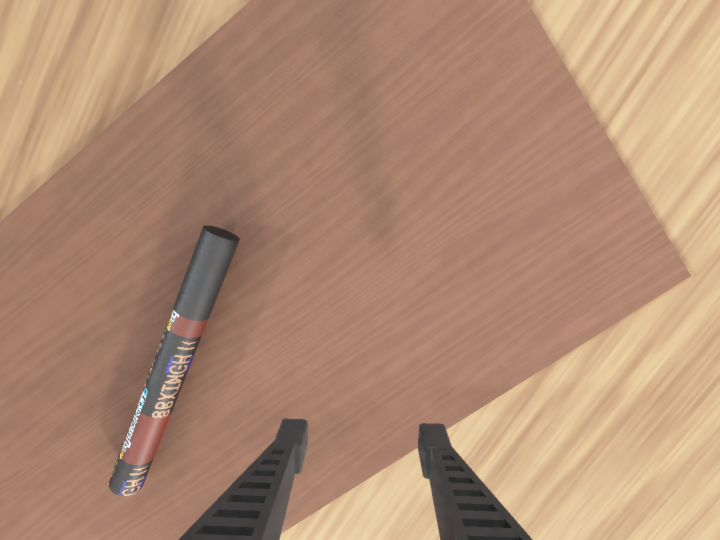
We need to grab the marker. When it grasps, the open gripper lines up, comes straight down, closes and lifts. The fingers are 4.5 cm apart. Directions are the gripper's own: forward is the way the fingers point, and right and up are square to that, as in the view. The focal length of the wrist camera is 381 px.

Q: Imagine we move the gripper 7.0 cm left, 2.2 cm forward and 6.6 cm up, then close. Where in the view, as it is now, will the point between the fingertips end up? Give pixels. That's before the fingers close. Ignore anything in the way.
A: (205, 261)

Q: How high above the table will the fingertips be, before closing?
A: 1.3 cm

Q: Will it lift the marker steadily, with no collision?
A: No

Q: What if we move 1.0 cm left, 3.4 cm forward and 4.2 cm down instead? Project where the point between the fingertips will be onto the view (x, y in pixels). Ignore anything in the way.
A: (343, 466)

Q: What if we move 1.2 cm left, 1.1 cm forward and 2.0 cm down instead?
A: (335, 460)

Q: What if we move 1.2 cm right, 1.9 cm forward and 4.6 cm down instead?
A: (386, 497)

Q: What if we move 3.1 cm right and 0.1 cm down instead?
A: (439, 440)

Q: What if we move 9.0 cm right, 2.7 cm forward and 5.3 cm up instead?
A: (568, 298)
